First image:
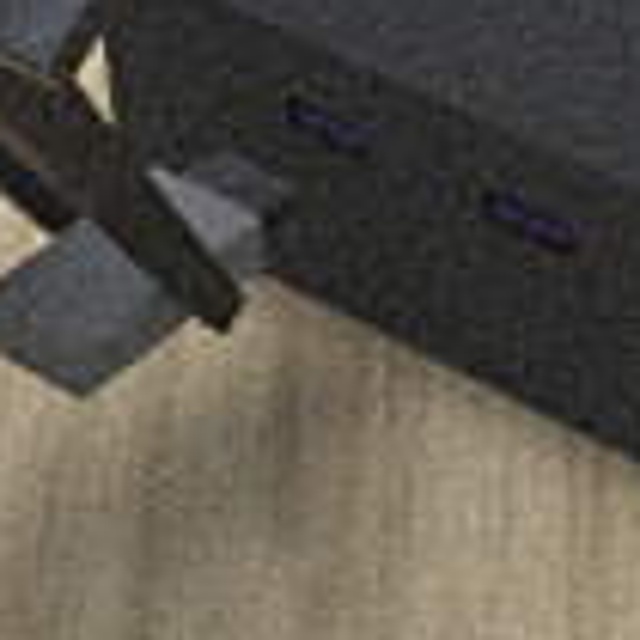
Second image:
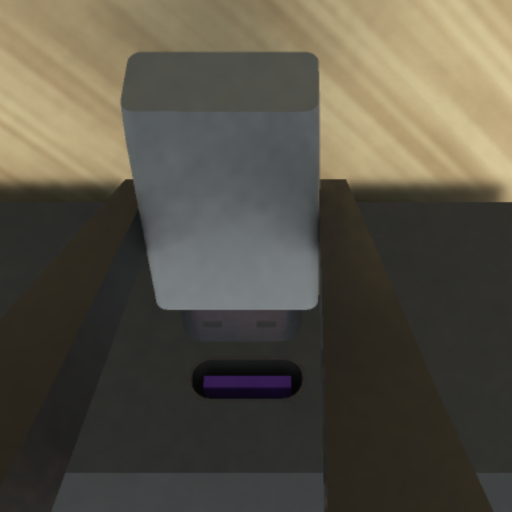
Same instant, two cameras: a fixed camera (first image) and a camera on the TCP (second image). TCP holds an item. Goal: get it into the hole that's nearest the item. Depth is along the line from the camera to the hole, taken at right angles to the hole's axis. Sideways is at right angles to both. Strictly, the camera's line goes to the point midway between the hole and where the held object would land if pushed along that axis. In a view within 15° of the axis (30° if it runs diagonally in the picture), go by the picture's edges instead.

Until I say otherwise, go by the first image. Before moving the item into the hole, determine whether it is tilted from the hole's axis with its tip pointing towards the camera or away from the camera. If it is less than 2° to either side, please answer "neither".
neither
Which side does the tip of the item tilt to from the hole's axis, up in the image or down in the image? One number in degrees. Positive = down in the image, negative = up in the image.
0
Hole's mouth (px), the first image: (324, 128)
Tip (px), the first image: (254, 180)
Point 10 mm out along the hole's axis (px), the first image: (280, 161)
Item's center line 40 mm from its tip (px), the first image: (66, 320)
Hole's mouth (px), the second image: (247, 378)
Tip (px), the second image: (242, 322)
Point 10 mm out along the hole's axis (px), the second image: (244, 344)
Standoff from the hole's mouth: 16 mm
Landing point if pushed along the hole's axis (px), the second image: (247, 378)
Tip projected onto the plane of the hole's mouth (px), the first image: (324, 128)
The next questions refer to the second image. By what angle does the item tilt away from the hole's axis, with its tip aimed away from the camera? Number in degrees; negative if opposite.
0
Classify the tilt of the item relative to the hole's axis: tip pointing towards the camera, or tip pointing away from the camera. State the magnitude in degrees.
0°
